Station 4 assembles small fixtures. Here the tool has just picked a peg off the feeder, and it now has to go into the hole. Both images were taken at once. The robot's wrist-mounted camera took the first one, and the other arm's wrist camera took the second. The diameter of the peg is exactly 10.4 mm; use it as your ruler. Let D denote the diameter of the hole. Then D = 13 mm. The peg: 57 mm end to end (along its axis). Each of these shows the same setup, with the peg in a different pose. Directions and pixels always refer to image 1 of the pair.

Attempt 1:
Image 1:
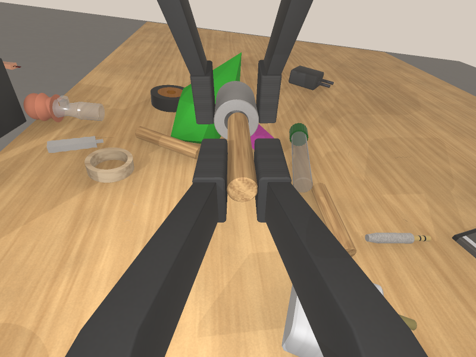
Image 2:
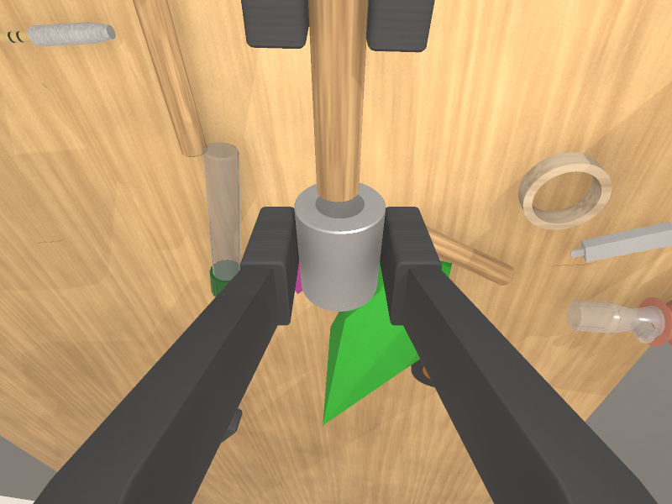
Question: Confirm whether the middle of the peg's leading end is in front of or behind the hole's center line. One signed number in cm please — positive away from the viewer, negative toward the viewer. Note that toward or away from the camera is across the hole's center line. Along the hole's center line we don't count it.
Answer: -0.26

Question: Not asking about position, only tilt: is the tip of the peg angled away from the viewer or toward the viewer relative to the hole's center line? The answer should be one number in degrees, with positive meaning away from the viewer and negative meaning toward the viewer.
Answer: 2

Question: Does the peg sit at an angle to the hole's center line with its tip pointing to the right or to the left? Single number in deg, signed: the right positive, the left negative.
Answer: 0

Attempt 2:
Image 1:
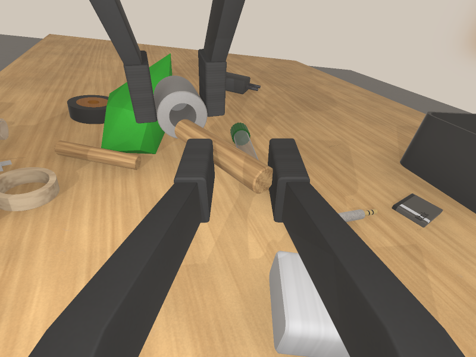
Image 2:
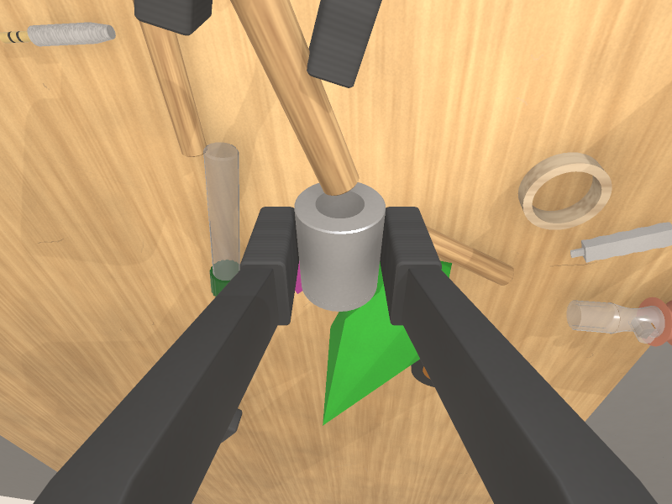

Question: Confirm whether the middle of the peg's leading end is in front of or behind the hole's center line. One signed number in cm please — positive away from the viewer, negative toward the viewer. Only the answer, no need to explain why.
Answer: 0.54

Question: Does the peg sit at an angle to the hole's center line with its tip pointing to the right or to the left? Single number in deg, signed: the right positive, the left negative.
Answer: -21

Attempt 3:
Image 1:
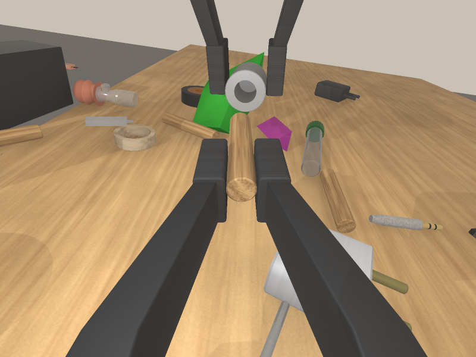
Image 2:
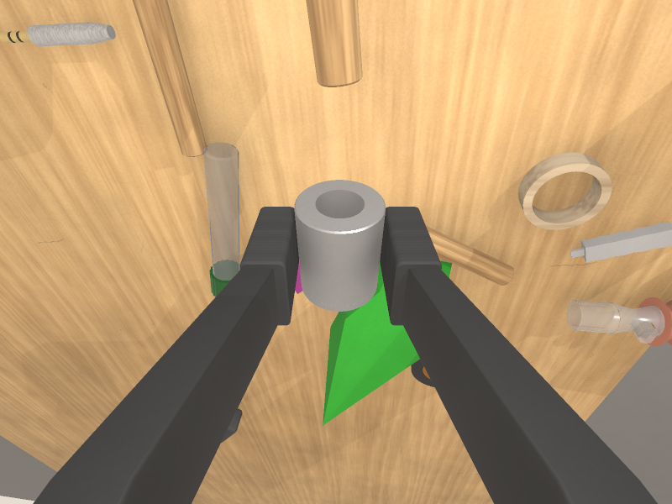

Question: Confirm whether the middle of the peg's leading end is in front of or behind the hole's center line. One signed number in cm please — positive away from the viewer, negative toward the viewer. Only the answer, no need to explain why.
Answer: 0.79

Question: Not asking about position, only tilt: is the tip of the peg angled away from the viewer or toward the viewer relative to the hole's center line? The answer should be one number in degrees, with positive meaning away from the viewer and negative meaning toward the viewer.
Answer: -2

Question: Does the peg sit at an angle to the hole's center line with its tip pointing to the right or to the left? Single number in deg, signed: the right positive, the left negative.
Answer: -7

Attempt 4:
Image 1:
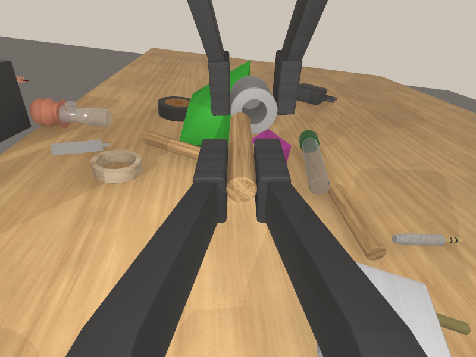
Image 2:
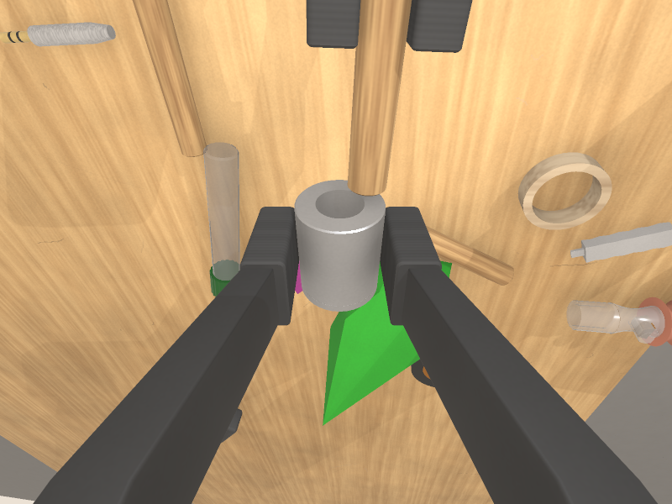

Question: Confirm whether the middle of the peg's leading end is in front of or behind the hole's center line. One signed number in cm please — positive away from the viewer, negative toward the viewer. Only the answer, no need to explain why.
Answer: 0.27

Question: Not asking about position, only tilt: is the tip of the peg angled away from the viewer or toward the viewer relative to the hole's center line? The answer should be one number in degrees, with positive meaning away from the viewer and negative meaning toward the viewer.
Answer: -3

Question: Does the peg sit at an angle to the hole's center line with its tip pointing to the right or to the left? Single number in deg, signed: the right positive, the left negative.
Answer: 3
